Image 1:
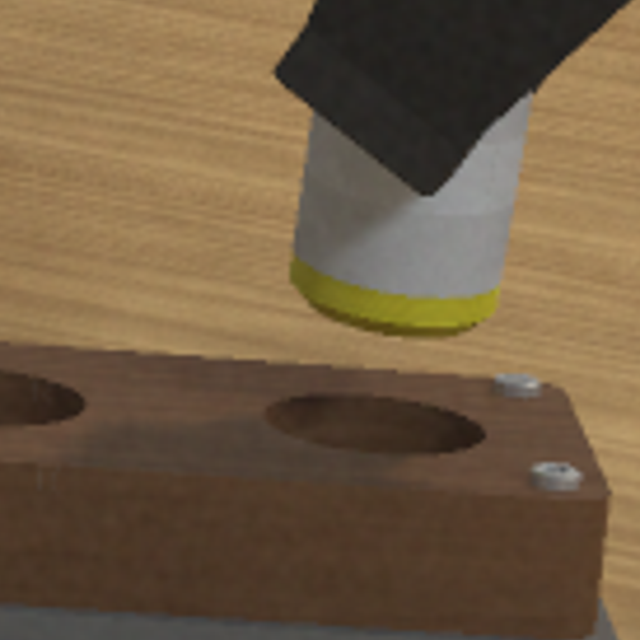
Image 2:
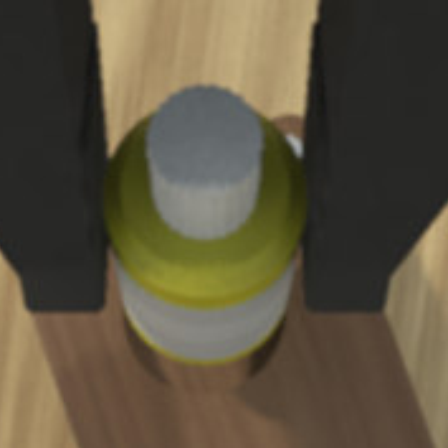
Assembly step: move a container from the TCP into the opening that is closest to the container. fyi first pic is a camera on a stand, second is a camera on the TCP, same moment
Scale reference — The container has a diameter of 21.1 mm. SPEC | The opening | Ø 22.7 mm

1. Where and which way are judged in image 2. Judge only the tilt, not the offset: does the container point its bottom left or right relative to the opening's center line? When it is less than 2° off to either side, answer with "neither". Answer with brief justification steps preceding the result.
Bottom at x=205, y=287
30 mm back along its center line: x=205, y=202
If it were straight, that would be at x=187, y=225
The difference has a component of 17.9 px right
At about 9.66 px/mm, that's 17.9 / 9.66 = 1.9 mm
Its top leans asin(1.9 / 30) = 4° that way, so its bottom points left
Answer: left
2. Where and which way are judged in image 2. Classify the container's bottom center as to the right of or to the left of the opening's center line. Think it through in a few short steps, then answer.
Bottom at x=205, y=287, opening at x=203, y=311
Gap along the axis ≈ 12.3 mm
Pushed straight in, it lands at x=210, y=306
Its miss has a component of 6.8 px right
Scale that way ≈ 7.23 px/mm
Offset = 6.8 / 7.23 = 0.9 mm
Answer: right
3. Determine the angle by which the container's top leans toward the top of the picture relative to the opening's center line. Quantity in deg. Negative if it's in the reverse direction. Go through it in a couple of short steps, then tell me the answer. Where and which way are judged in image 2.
Bottom at x=205, y=287
30 mm back along its center line: x=205, y=202
If it were straight, that would be at x=187, y=225
The difference has a component of 23.1 px toward the top of the picture
At about 9.64 px/mm, that's 23.1 / 9.64 = 2.4 mm
Its top leans asin(2.4 / 30) = 5° that way, so its bottom points toward the bottom of the picture
Answer: 5
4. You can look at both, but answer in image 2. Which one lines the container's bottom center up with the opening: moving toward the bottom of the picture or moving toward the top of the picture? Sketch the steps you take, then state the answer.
Bottom at x=205, y=287, opening at x=203, y=311
Gap along the axis ≈ 12.3 mm
Pushed straight in, it lands at x=210, y=306
Its miss has a component of 5.0 px toward the top of the picture
Scale that way ≈ 7.24 px/mm
Offset = 5.0 / 7.24 = 0.7 mm
Answer: down
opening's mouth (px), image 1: x=374, y=424
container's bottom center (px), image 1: x=389, y=308
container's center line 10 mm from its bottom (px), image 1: x=404, y=213
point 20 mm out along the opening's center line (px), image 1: x=392, y=230
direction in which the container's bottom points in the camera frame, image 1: [-0.17, 0.89, 0.43]
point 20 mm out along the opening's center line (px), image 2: x=193, y=279
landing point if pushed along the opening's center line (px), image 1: x=378, y=427
